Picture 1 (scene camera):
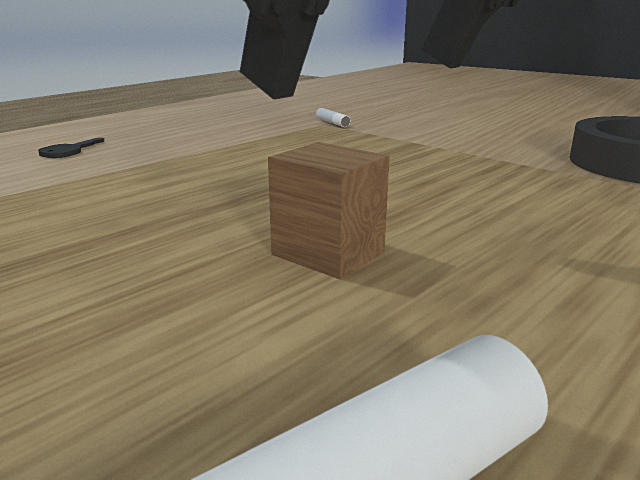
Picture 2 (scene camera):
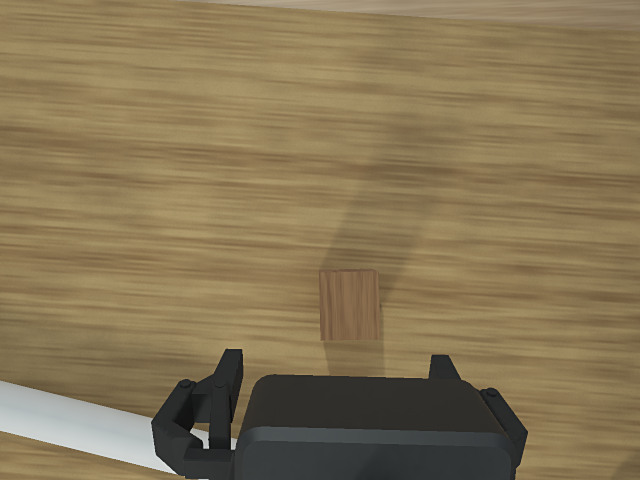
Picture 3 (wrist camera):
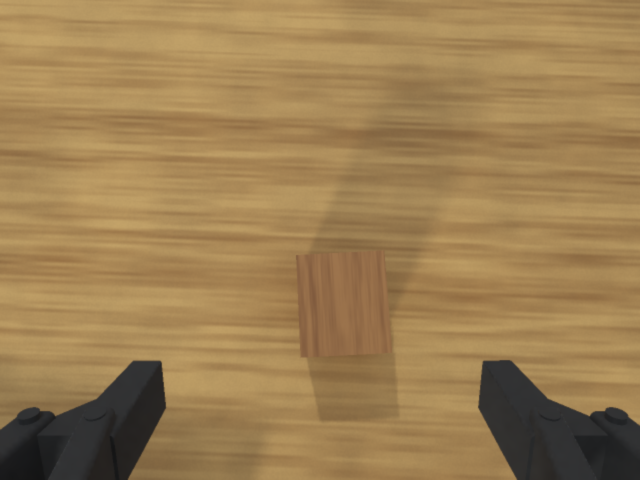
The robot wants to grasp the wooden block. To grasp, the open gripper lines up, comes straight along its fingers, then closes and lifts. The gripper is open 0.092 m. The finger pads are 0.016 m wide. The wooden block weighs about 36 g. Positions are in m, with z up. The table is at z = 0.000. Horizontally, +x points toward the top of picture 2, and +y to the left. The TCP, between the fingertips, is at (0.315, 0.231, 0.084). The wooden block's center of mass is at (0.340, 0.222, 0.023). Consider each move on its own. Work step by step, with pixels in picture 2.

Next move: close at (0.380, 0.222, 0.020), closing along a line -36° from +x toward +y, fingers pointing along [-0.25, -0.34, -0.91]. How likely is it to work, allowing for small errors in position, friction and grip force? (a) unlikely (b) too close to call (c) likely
Open fingertips: (305, 297) and (391, 177)
Their height above the table: 0.020 m
Way in: clear.
The fingers overlap it by 0.023 m from their tips.
They only catch its edge, so the first finger pushes it aside.
Answer: a

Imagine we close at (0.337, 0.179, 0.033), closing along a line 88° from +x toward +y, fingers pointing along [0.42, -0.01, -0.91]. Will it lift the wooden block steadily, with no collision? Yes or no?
Open fingertips: (343, 306) and (498, 310)
Their height above the table: 0.033 m
Way in: a finger hits the wooden block at (343, 335).
Answer: No

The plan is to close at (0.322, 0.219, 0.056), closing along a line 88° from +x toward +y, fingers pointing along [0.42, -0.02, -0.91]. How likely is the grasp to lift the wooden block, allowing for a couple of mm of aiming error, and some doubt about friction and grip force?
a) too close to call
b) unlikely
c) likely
Open fingertips: (272, 337) and (440, 344)
Their height above the table: 0.056 m
Way in: clear.
Between the pads: nothing. They close 0.009 m short of it.
Answer: b

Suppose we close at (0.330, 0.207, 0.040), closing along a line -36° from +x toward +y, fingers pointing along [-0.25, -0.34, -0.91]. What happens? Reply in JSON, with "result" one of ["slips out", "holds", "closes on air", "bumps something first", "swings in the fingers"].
Open fingertips: (329, 386) and (420, 257)
Their height above the table: 0.040 m
Way in: clear.
The fingers overlap it by 0.010 m from their tips.
They meet a corner or a slope.
That's too steep for friction to hold.
Answer: {"result": "slips out"}
